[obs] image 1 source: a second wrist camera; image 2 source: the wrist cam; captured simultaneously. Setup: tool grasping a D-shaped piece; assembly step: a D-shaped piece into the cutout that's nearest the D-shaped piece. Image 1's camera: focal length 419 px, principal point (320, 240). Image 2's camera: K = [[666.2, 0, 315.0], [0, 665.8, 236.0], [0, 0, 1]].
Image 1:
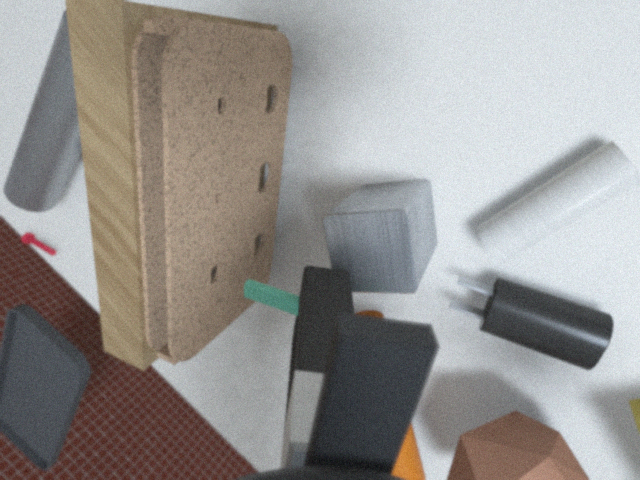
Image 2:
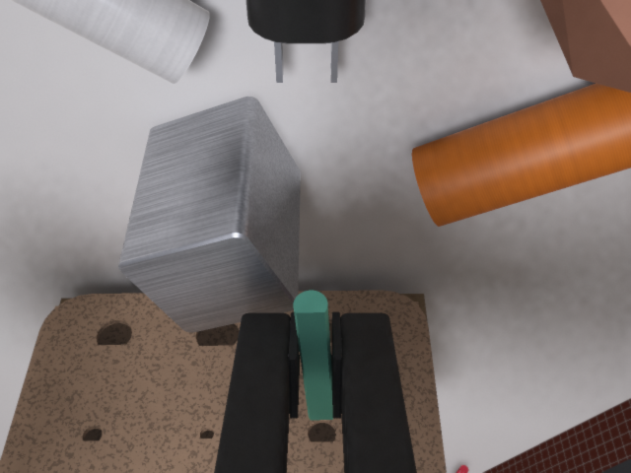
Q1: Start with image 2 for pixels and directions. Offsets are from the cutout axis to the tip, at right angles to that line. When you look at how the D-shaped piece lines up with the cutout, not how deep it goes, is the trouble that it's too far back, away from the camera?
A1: No

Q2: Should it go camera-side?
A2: No.

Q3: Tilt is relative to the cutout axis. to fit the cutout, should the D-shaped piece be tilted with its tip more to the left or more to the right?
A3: left

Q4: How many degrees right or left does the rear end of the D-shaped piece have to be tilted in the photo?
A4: 1.6° right.
